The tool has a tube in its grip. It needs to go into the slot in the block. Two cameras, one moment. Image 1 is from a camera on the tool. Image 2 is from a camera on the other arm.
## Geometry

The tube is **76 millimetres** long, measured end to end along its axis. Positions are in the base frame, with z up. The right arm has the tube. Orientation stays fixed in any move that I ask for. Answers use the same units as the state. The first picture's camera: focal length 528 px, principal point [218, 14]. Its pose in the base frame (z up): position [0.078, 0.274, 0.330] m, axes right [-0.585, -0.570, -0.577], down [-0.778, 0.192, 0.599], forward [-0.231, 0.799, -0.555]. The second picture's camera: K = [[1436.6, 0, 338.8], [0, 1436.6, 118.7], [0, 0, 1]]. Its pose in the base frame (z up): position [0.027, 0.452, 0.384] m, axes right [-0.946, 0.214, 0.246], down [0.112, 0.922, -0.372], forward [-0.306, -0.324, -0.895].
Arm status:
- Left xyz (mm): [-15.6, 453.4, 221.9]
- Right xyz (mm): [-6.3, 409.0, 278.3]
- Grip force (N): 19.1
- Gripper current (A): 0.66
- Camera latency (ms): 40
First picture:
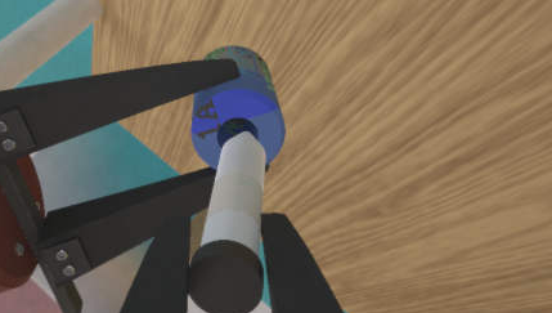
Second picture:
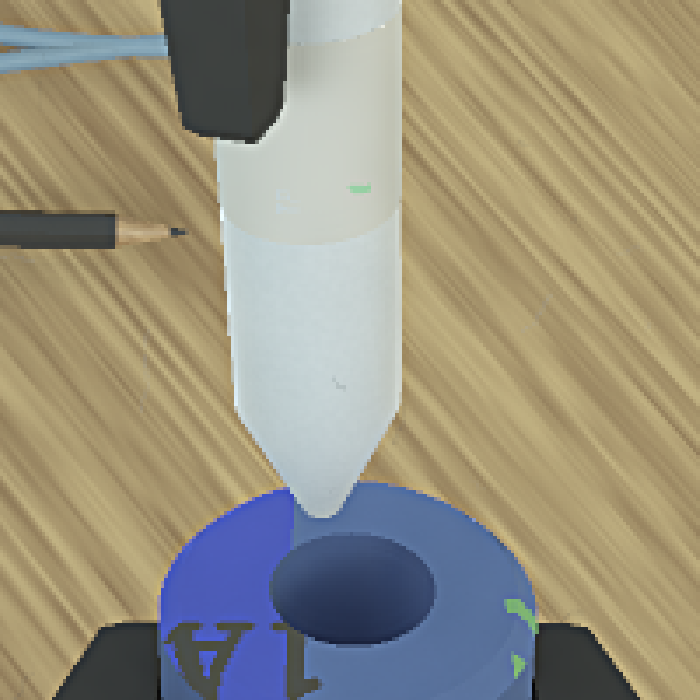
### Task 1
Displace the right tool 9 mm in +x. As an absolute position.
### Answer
[2.7, 409.0, 278.3]

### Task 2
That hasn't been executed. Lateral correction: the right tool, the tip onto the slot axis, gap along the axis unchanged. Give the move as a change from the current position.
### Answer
[-1.7, 3.3, 3.4]
